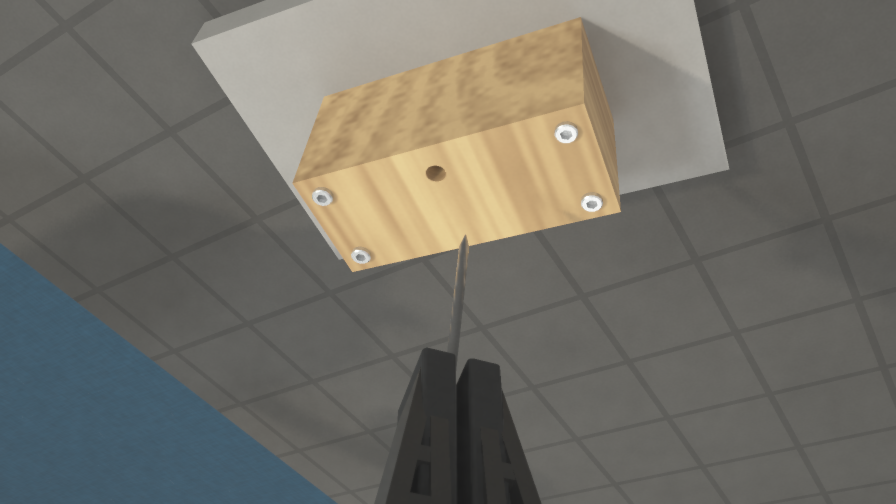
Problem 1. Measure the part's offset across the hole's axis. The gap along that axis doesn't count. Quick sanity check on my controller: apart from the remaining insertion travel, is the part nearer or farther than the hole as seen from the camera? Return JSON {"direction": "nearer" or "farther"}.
{"direction": "nearer"}
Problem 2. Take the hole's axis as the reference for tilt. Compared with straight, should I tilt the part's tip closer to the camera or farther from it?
Farther from the camera.
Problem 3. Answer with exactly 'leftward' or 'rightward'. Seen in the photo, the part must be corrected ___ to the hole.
leftward
